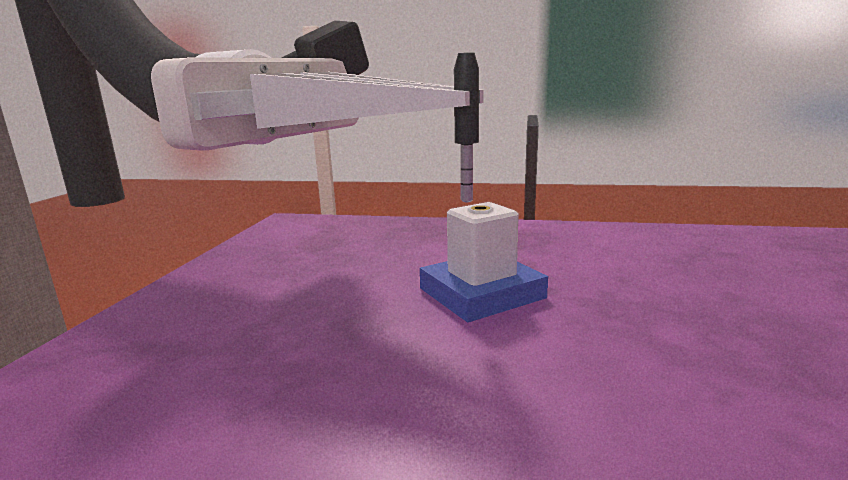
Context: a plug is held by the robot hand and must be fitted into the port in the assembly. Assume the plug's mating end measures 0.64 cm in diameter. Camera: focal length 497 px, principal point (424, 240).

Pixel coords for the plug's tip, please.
(466, 201)
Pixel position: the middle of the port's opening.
(480, 208)
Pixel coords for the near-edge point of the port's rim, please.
(480, 209)
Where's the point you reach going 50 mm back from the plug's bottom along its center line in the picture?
(466, 100)
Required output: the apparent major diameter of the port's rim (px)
13 px
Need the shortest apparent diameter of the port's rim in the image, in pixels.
3 px
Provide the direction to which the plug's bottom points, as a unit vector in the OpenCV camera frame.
[0.03, 0.95, 0.32]
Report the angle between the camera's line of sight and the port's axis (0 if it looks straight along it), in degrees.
75 degrees
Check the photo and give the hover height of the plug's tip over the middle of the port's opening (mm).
8.1 mm
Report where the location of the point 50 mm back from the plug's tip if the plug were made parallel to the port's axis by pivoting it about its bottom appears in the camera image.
(466, 100)
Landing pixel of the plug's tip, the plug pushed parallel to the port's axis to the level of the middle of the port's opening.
(466, 216)
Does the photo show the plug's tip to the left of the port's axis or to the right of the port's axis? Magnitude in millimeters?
Left, 7.2 mm
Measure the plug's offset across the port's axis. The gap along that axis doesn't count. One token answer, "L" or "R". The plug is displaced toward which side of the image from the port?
L
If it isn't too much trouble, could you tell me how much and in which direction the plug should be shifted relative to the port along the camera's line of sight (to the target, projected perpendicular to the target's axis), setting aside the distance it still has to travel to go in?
16.4 mm away from the camera
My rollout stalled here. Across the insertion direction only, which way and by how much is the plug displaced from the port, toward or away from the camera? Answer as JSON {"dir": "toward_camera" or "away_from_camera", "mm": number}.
{"dir": "toward_camera", "mm": 16.4}
